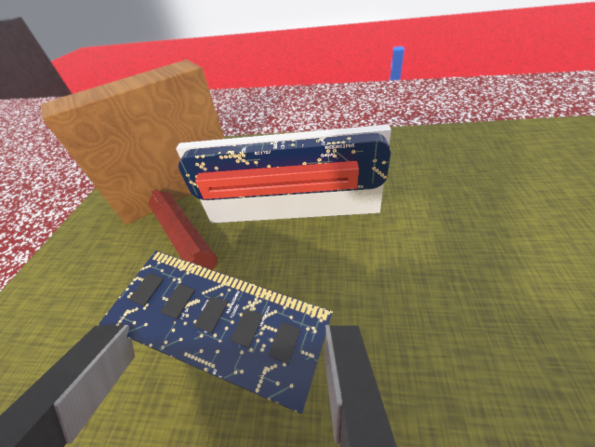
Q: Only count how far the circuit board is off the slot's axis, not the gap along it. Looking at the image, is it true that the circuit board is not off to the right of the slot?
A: Yes
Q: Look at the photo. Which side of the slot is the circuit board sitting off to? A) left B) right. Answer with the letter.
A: A
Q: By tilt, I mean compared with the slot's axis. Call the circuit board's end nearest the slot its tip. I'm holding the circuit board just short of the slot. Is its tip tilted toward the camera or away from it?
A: Toward the camera.
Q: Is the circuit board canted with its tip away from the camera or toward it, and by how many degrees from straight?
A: Tip toward the camera, 10.7°
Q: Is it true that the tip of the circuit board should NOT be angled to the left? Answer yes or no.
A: no
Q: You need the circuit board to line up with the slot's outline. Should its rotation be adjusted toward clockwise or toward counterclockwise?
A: It should be adjusted toward counterclockwise.
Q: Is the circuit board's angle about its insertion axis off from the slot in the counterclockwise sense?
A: No.
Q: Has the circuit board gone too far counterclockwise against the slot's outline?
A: No
